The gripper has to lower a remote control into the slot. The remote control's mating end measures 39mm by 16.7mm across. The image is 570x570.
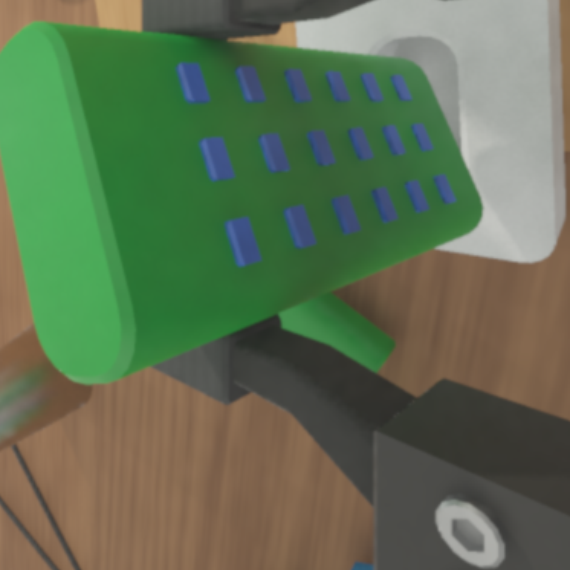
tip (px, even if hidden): (413, 146)
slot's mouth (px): (414, 121)
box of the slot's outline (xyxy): [371, 37, 461, 204]
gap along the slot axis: 15.3 mm
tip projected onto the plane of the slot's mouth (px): (432, 132)
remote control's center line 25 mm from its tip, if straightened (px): (372, 176)

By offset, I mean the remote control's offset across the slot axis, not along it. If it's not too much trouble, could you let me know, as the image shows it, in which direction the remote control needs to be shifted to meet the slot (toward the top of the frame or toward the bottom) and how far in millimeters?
Toward the top of the frame, 1.8 mm

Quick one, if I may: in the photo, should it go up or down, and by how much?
Up, 1.8 mm

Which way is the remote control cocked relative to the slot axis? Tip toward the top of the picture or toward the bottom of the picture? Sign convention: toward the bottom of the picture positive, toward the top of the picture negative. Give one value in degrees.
8

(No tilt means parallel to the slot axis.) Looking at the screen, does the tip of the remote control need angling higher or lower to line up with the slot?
Higher

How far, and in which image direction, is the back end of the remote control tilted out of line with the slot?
7° to the left

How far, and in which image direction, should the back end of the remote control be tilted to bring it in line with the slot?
7° to the right

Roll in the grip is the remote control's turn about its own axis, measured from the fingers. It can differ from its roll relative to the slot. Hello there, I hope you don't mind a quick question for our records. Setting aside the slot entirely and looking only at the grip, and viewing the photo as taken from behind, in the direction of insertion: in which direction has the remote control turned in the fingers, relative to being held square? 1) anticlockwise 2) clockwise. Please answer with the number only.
1

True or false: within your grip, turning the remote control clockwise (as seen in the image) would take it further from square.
False

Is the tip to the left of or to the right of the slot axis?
right

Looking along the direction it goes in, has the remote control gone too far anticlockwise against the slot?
Yes

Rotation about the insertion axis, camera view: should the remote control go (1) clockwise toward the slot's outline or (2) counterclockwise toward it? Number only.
1
